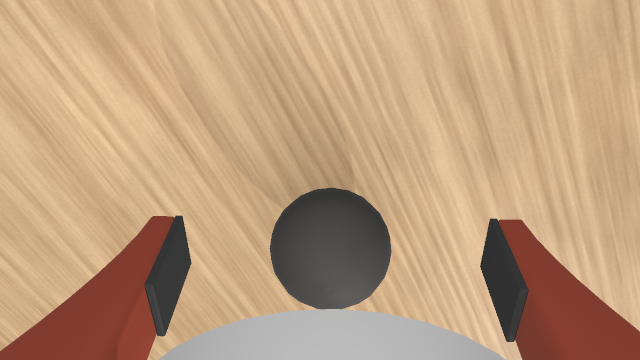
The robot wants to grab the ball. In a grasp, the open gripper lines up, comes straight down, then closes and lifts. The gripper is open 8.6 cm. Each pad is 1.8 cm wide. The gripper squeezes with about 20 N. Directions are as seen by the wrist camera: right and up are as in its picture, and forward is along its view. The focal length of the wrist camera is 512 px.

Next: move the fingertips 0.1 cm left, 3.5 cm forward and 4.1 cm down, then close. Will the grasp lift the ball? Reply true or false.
false
